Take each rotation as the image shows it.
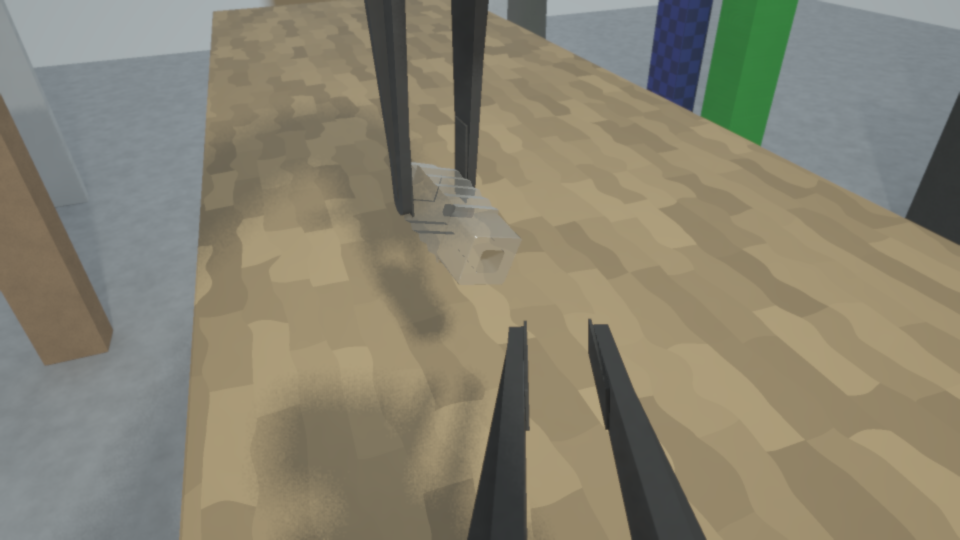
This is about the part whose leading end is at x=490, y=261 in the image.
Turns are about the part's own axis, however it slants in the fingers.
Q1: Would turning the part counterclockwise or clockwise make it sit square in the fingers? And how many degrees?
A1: 20 degrees counterclockwise
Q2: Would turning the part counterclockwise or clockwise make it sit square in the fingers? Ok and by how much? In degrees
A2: 20 degrees counterclockwise
